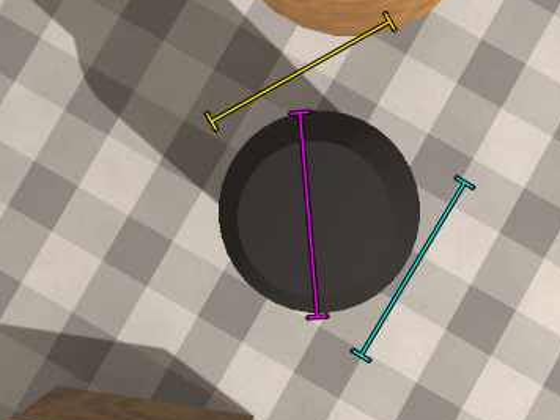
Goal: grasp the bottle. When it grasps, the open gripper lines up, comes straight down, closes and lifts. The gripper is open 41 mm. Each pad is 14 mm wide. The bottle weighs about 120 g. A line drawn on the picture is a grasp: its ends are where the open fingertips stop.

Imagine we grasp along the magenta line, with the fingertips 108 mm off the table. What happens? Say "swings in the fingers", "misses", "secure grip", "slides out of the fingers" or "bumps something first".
secure grip
